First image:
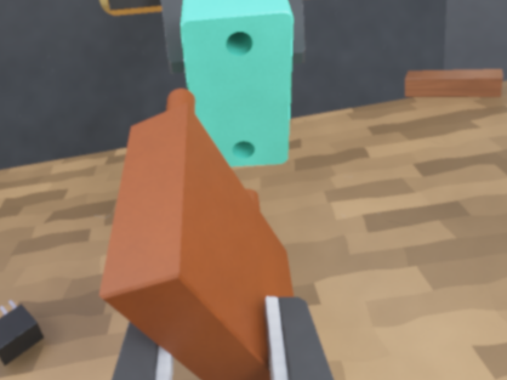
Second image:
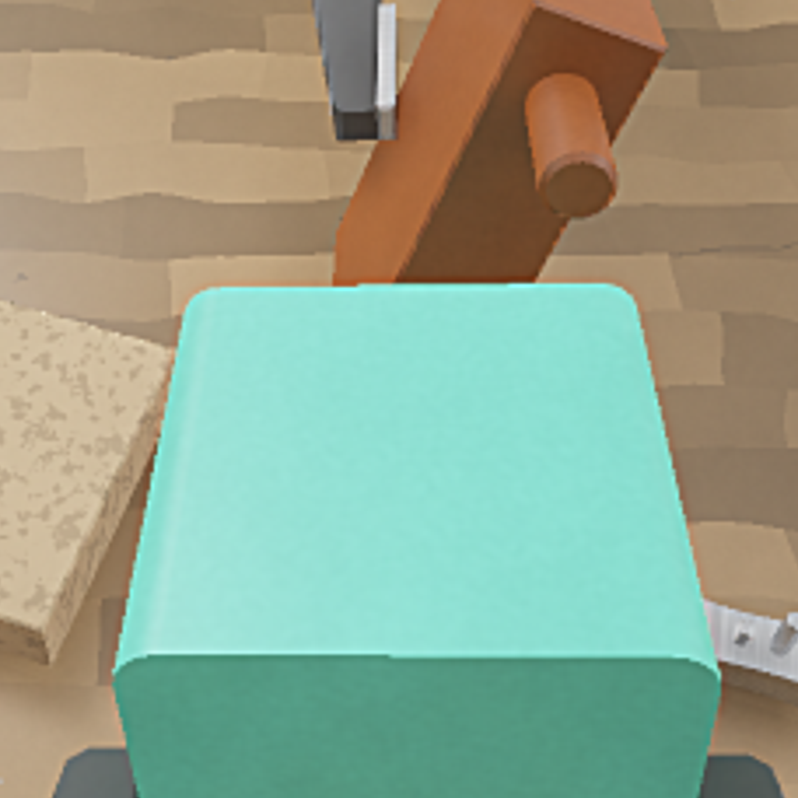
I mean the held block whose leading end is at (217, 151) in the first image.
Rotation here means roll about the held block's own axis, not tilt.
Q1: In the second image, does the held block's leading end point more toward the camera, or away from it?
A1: Toward
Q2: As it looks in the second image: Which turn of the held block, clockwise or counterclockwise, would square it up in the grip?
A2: Counterclockwise
